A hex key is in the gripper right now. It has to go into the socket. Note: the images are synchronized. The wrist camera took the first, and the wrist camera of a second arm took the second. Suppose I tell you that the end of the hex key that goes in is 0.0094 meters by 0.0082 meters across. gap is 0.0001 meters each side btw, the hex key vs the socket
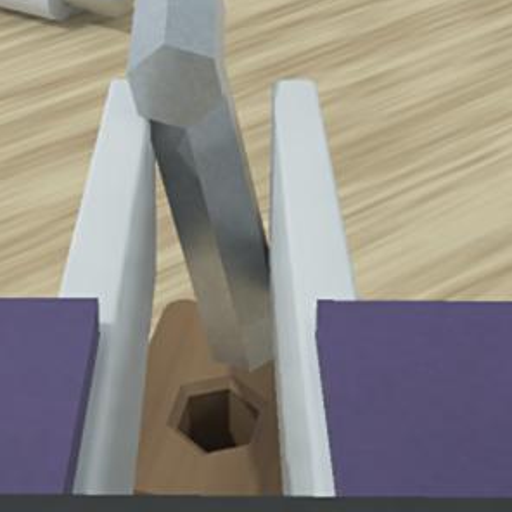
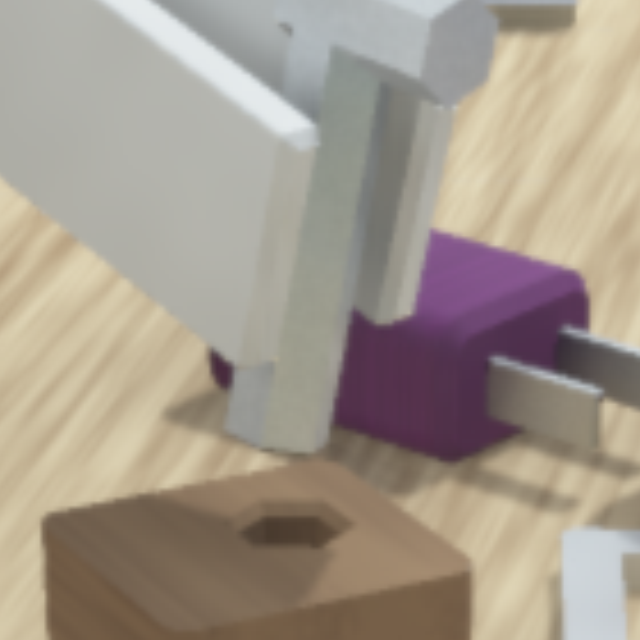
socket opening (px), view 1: (218, 413)
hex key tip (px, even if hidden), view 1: (251, 344)
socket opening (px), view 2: (289, 523)
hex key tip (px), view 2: (274, 442)
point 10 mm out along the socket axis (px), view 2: (288, 417)
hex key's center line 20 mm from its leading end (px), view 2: (315, 213)
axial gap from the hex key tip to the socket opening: 9.1 mm
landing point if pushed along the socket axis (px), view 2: (275, 540)
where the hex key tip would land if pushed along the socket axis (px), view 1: (249, 400)
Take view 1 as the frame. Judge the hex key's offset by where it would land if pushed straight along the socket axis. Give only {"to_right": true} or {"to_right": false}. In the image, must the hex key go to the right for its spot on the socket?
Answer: {"to_right": false}
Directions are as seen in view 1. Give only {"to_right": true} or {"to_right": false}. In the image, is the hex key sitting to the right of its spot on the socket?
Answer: {"to_right": true}
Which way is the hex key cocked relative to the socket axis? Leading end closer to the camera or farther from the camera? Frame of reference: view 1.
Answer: closer
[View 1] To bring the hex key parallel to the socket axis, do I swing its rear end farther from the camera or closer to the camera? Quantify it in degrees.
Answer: 3 deg closer
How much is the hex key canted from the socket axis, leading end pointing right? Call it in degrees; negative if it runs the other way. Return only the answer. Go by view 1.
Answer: 12
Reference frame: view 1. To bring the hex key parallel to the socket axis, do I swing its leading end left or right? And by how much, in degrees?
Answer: 12 deg left
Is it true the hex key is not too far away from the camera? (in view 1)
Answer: No
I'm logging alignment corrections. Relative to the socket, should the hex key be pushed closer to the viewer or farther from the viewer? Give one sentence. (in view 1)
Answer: It should be pushed closer to the viewer.
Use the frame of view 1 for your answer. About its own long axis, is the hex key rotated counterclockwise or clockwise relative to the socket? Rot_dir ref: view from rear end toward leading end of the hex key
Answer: counterclockwise
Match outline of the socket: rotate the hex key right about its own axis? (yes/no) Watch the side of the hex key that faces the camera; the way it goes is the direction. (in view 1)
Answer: no
